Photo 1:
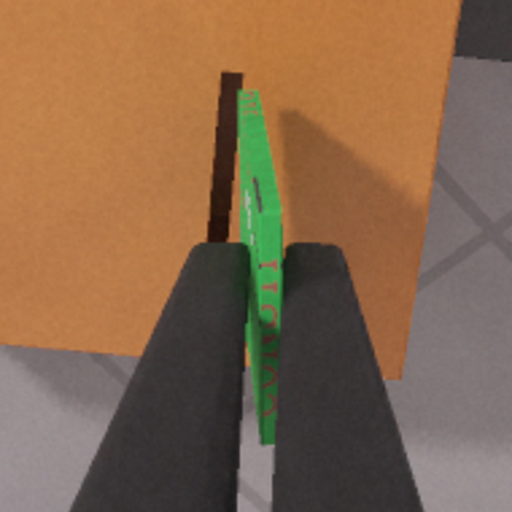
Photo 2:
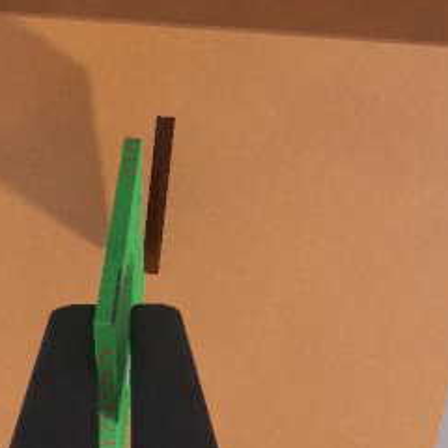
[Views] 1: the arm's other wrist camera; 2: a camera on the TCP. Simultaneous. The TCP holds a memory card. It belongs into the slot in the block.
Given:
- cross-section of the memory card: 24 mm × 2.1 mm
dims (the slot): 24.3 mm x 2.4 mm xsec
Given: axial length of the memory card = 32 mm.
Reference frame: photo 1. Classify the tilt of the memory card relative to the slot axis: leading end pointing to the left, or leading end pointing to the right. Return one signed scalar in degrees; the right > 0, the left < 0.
-5

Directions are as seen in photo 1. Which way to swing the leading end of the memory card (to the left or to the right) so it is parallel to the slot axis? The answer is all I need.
Right

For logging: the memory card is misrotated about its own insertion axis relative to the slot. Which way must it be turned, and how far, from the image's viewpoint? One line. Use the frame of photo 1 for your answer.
clockwise 6 degrees

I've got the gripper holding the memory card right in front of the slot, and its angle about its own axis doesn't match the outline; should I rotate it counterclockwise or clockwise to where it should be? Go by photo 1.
Rotate it 6° clockwise.

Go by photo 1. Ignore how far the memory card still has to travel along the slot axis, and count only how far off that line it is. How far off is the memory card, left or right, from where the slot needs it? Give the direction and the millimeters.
3 mm right

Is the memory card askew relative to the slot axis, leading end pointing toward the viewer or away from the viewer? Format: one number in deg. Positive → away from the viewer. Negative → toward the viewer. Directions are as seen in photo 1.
5
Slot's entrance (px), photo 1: [223, 174]
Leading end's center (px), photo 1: [249, 195]
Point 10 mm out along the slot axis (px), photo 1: [218, 217]
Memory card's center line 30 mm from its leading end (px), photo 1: [269, 323]
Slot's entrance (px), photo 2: [157, 197]
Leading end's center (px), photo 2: [134, 214]
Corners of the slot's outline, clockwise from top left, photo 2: [156, 115], [175, 117], [158, 274], [140, 273]
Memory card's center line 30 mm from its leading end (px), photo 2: [109, 396]
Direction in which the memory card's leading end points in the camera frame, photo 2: [0.11, -0.44, 0.89]
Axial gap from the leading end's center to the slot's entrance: 4 mm
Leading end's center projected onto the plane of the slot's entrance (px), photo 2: [134, 195]
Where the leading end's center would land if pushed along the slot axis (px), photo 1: [250, 177]
